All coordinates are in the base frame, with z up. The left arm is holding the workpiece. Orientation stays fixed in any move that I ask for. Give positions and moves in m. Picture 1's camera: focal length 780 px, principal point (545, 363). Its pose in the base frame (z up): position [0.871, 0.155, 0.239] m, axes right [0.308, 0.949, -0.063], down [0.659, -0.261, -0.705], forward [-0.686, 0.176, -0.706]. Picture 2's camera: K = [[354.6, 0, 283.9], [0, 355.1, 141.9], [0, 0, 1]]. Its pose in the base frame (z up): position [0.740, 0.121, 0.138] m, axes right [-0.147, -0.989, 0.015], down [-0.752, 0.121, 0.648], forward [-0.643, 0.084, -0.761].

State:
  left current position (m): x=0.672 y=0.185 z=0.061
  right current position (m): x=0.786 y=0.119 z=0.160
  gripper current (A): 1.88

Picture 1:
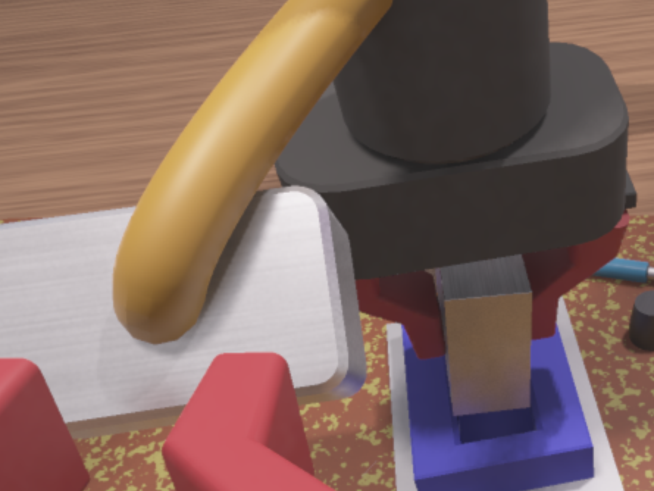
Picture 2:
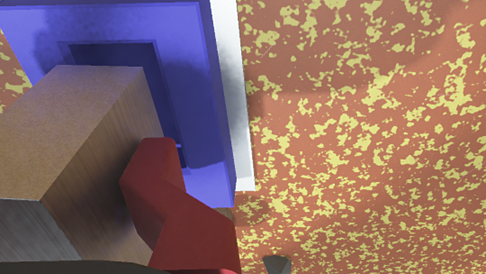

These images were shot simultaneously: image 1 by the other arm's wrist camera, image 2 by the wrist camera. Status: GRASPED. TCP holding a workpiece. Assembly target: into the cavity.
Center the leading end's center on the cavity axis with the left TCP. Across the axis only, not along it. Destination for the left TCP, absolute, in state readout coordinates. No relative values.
x=0.673 y=0.186 z=0.061
